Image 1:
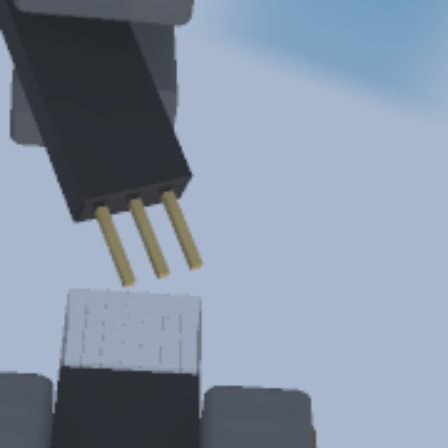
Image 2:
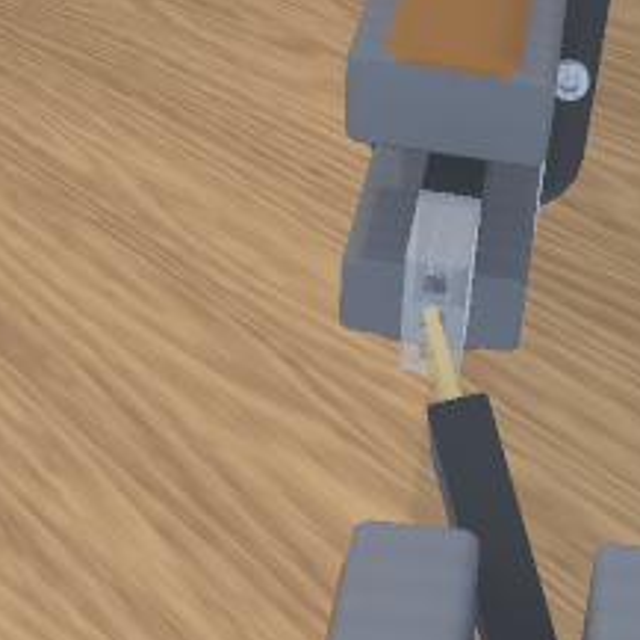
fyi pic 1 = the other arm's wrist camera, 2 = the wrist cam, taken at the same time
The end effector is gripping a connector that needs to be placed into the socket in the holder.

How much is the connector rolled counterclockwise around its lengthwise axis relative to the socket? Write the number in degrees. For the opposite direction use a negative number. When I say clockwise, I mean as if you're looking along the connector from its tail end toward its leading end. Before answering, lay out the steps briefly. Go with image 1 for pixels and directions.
Across its leading end, its midline runs from (124, 285) to (201, 265)
Matched to the socket, that would run from (123, 288) to (202, 263)
So it's rolled about 8° counterclockwise
=> +8

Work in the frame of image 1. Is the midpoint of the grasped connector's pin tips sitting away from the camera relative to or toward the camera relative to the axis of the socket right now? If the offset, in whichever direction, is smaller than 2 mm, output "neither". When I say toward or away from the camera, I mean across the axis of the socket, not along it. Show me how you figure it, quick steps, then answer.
Image 1: leading end at (163, 275), socket at (134, 308)
Image 2: leading end at (431, 329), socket at (432, 320)
Let g be the gap along the axis, d the offset away from image 1's camera, and s the offset to the right in image 1
s ≈ 2.6 mm
In image 1 it looks 3.2 mm out along the axis: 0.73 g - 0.68 d + 0.01 s = 3.2
In image 2 it looks 0.0 mm across the axis (right is positive): -1.0 d - 0.06 s = 0.0
Solving: g = 4.2 mm, d = -0.2 mm
=> neither

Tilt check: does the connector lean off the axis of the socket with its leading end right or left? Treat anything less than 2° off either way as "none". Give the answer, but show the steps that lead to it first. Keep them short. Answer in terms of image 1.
Leading end at (163, 275)
20 mm back along its center line: (92, 96)
If it were straight, that would be at (169, 140)
The difference has a component of 76.8 px left
At about 9.77 px/mm, that's 76.8 / 9.77 = 7.9 mm
Its tail end leans asin(7.9 / 20) = 23° that way, so its leading end points right
=> right

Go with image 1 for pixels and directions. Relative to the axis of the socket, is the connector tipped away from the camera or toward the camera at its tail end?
toward

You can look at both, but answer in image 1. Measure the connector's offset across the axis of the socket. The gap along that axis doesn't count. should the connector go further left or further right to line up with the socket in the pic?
further left

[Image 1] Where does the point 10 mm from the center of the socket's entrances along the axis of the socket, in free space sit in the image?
(138, 233)

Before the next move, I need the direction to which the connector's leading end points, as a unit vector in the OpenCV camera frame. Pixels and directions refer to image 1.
[0.35, 0.90, -0.27]

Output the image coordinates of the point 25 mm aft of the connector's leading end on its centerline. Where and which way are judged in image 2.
(515, 638)

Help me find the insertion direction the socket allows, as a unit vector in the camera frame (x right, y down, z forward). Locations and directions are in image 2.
[0.06, -0.71, 0.70]

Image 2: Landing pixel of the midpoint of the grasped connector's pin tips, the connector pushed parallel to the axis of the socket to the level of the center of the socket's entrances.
(437, 295)

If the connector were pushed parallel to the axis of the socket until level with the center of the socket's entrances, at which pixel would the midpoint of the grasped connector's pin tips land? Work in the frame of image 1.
(162, 308)

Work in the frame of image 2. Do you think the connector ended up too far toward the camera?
Yes
